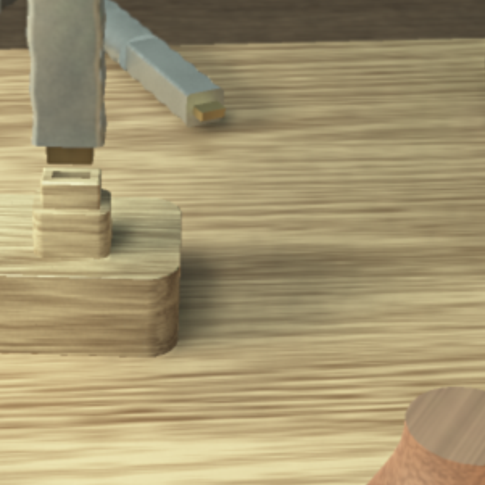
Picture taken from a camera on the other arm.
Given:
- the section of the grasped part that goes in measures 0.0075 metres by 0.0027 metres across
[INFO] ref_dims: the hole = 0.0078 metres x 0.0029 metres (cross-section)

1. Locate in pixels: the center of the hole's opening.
(71, 174)
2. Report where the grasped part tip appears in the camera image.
(70, 161)
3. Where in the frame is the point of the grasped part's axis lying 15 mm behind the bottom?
(68, 75)
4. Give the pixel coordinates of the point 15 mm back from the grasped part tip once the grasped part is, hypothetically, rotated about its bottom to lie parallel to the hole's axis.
(68, 74)
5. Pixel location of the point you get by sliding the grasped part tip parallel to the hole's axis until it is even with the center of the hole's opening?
(74, 294)
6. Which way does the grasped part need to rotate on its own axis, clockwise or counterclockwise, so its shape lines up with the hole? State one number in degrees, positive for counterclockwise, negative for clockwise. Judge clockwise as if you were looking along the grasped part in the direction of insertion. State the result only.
0.0
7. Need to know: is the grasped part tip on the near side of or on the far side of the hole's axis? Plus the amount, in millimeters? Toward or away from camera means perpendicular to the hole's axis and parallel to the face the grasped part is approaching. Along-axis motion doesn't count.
44.4 mm to the near side
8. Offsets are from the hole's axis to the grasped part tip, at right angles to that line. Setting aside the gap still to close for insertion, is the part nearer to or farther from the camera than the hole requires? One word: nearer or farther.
nearer
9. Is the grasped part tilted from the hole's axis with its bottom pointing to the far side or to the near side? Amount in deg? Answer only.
0.2° to the far side
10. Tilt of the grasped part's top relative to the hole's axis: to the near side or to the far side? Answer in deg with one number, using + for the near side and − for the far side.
0.2
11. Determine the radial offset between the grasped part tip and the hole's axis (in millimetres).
44.4
